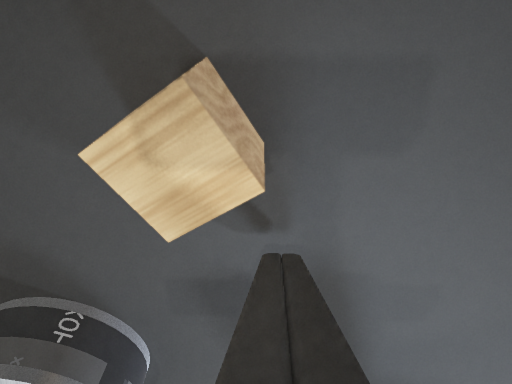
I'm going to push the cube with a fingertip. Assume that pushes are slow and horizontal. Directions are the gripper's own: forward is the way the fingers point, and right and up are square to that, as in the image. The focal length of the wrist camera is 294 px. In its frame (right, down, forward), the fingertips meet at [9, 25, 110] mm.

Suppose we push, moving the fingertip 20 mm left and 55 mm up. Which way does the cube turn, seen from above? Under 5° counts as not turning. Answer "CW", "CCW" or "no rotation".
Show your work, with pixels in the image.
The push goes from [281, 258] to [221, 110].
In the image, it goes mostly up.
The center of mass is at [188, 147]. Projected to the push's height, it's at [193, 137].
The push's line passes right of the center of mass.
Pushing up, right of the center of mass, turns it counterclockwise.
Answer: CCW
